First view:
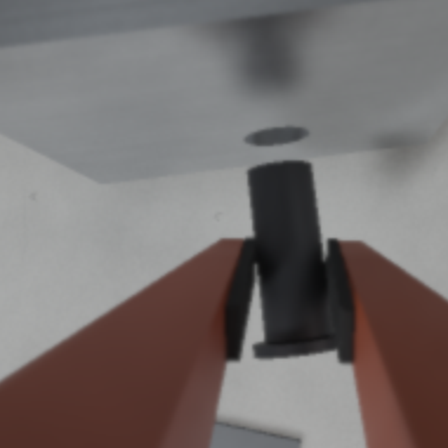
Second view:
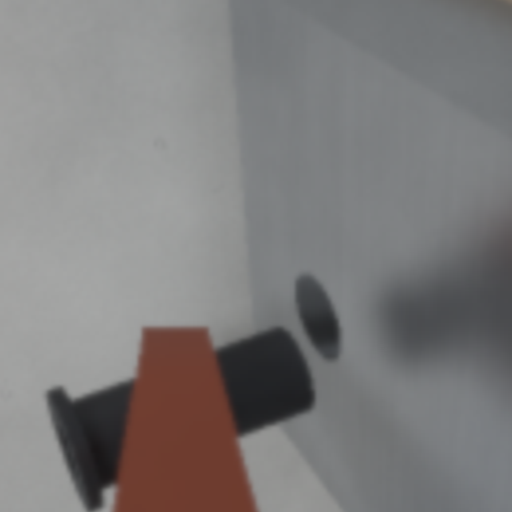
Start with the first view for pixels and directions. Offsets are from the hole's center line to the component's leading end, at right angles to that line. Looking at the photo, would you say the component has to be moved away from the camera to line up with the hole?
Yes
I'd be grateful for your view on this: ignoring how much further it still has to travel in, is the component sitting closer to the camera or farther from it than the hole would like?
closer
